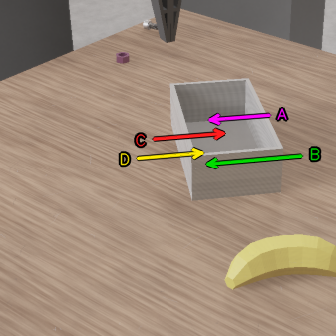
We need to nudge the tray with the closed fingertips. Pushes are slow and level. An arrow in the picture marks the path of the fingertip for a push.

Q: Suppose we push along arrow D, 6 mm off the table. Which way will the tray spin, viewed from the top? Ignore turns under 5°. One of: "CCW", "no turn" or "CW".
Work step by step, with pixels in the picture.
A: The push goes from (137, 157) to (201, 152).
In the picture, it goes mostly right.
The center of mass is at (222, 140). Projected to the push's height, it's at (222, 151).
The push's line passes through the center of mass.
Pushing right, through the center of mass, slides it with almost no turn.
Answer: no turn
